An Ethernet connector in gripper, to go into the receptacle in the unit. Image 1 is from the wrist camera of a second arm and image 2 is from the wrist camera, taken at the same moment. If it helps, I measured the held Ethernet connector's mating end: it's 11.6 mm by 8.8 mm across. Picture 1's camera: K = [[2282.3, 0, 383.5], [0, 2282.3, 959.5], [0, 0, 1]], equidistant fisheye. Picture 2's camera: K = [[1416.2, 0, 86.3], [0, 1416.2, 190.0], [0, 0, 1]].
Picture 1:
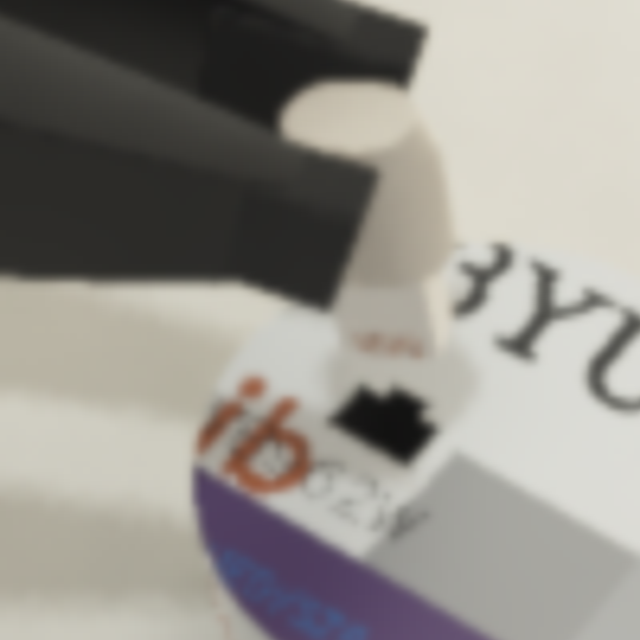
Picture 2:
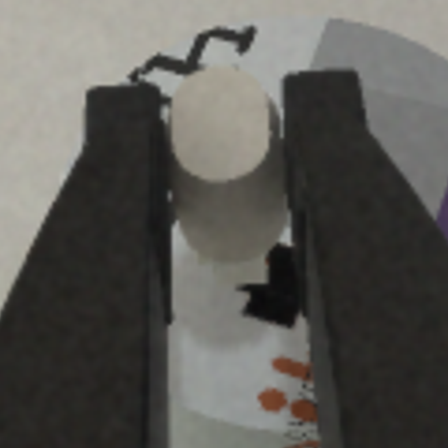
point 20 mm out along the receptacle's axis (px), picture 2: (281, 210)
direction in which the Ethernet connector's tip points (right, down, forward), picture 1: [0.15, 0.45, 0.88]
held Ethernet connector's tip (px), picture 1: (397, 336)
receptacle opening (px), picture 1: (384, 425)
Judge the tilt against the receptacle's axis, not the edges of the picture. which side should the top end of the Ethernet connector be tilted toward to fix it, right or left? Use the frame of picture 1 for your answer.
right
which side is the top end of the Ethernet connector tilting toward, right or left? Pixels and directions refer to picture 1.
left
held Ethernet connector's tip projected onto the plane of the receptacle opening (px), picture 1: (402, 390)
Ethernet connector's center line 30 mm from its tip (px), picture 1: (356, 149)
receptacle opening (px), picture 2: (281, 284)
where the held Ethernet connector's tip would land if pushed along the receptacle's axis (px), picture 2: (241, 281)
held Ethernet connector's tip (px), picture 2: (239, 244)
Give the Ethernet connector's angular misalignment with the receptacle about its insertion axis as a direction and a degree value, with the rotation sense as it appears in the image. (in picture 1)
anticlockwise 23 deg
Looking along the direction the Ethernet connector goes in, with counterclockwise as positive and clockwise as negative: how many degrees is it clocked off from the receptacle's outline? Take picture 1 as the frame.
23°
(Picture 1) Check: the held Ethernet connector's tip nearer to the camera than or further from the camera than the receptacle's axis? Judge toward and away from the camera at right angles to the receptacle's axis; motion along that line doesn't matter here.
further
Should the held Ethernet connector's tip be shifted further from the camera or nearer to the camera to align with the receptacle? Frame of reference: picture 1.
nearer
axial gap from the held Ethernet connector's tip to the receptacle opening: 10.5 mm
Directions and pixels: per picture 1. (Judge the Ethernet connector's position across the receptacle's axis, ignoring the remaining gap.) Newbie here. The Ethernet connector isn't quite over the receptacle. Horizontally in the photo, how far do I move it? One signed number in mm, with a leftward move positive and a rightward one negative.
+2.5 mm
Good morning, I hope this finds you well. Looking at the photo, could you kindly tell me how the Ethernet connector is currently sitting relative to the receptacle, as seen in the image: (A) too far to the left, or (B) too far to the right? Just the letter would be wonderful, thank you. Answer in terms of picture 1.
B
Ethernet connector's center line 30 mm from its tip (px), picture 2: (222, 141)
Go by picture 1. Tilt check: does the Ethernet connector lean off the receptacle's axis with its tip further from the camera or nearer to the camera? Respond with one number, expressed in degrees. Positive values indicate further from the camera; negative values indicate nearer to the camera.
-4
